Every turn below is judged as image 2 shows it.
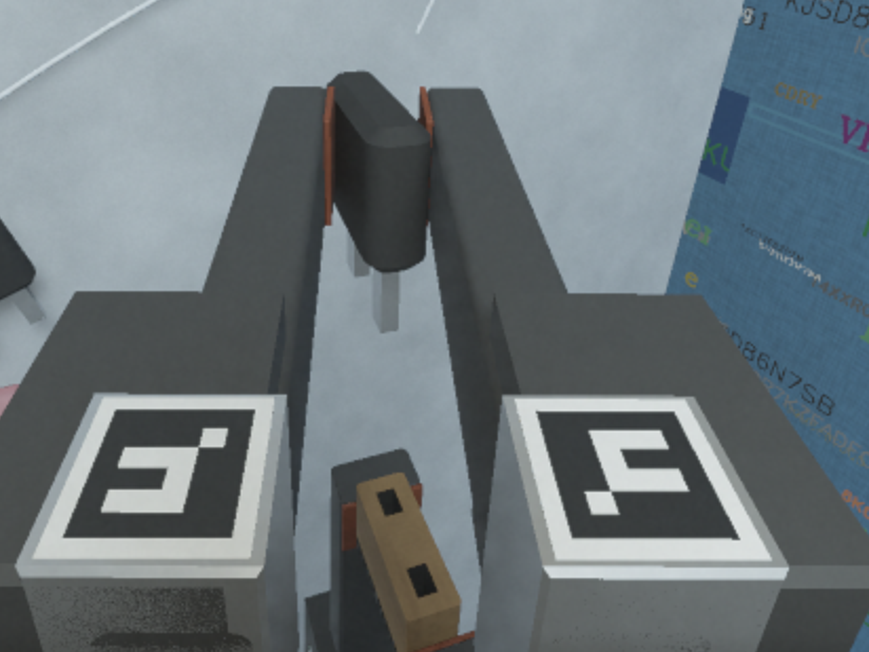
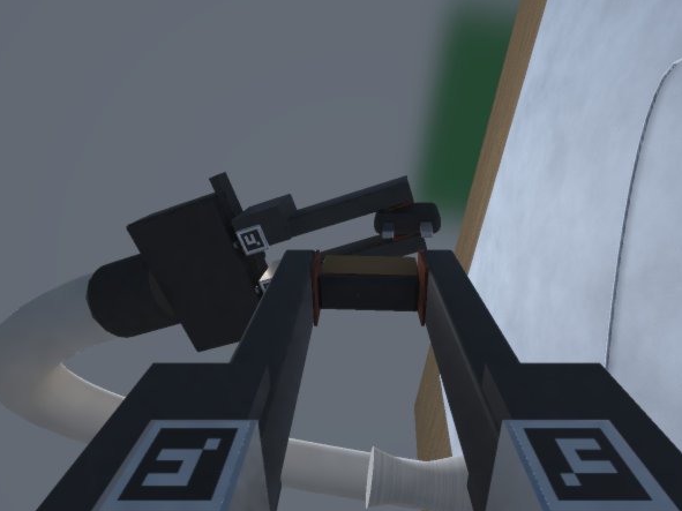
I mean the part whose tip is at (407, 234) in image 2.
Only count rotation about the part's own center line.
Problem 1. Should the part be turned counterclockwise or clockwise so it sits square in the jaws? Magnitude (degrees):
16° counterclockwise
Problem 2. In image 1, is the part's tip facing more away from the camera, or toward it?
Away
